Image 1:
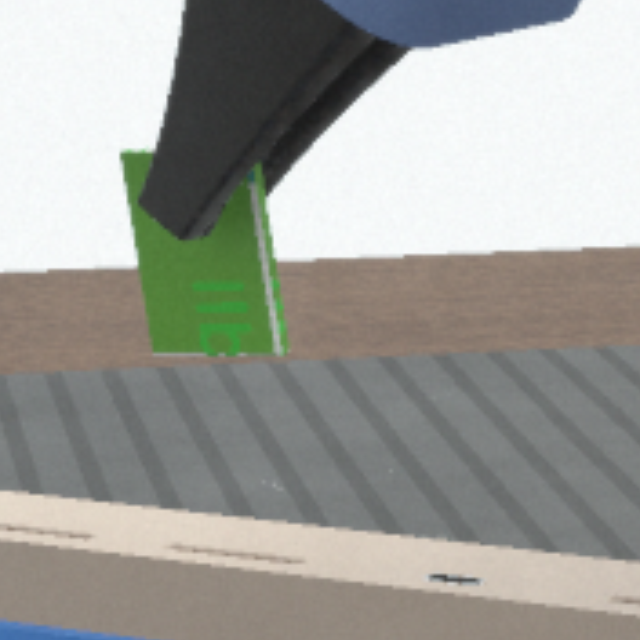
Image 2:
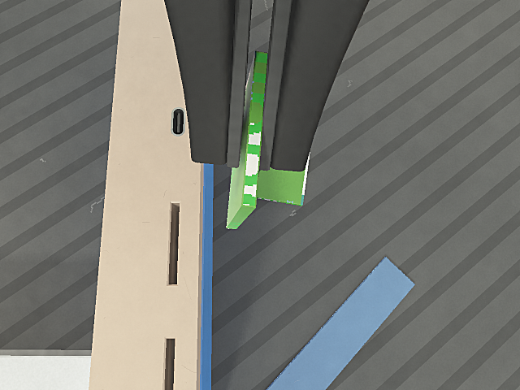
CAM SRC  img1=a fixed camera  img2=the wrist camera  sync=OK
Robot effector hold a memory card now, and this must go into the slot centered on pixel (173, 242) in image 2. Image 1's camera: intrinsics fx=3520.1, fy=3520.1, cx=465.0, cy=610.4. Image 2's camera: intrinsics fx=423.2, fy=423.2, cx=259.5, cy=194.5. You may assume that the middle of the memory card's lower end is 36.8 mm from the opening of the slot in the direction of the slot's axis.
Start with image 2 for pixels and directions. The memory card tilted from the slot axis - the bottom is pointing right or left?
Left
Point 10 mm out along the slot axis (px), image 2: (169,236)
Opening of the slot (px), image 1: (234,553)
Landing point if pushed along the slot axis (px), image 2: (234,214)
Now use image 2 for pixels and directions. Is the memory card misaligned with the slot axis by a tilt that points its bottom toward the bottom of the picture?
No
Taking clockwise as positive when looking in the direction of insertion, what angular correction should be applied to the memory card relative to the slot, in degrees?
-5°
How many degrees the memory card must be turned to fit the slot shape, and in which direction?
5° counterclockwise
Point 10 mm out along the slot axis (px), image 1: (233,493)
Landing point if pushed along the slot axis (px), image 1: (227,586)
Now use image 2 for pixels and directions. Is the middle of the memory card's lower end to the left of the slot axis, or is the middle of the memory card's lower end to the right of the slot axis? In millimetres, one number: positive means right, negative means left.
+17.8
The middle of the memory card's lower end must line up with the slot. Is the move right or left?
Left
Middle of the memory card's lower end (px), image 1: (220,354)
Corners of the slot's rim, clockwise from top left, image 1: (165,547), (172,544), (305,559), (298,563)
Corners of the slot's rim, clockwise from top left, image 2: (171,202), (179,202), (176,284), (168,284)
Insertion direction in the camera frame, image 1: [0.01, 0.96, 0.27]
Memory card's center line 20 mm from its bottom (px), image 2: (246,149)
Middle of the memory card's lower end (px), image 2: (236,174)
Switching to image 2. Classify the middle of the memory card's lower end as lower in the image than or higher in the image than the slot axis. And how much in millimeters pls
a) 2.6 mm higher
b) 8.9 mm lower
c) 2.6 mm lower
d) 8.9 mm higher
d
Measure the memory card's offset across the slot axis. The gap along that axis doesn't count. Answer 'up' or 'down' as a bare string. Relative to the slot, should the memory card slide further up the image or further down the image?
down
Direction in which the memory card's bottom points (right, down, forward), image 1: [0.14, 0.95, 0.30]
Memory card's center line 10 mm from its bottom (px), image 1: (210,290)
